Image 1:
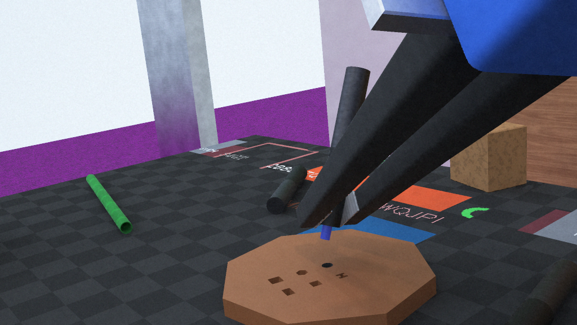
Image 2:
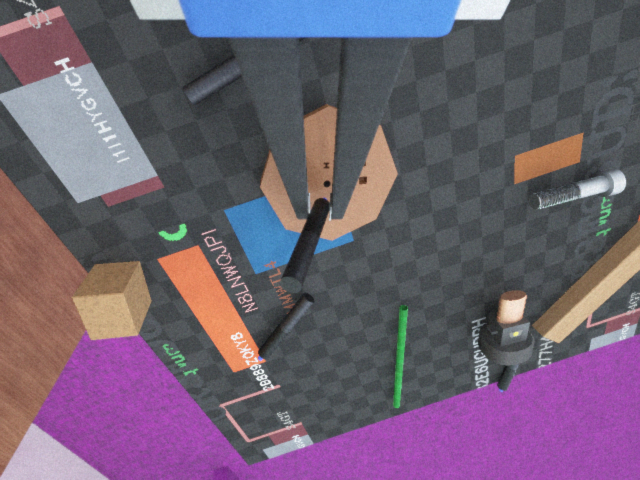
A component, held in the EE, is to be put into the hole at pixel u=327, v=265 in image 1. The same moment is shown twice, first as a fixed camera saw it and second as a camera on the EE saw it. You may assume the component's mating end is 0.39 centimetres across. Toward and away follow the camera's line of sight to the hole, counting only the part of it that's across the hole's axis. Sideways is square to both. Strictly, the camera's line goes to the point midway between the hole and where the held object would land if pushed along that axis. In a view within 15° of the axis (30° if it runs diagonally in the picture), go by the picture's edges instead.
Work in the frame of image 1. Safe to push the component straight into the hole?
No. Swing the component's tail end 16.1 deg to the left and 17.8 deg toward the viewer, pivoting on its leading end. Move the component 7.7 mm toward the viewer. Then push it straight in.

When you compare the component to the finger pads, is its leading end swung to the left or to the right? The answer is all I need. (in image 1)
left
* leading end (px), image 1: (324, 239)
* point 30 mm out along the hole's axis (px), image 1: (321, 192)
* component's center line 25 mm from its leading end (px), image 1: (336, 178)
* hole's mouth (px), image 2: (327, 183)
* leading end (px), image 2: (324, 200)
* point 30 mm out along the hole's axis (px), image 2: (337, 204)
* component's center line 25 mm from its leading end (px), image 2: (314, 224)
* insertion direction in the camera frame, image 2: [-0.16, -0.50, 0.85]
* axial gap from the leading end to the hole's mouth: 7.8 mm
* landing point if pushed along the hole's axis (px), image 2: (322, 195)
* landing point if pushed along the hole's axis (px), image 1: (326, 257)
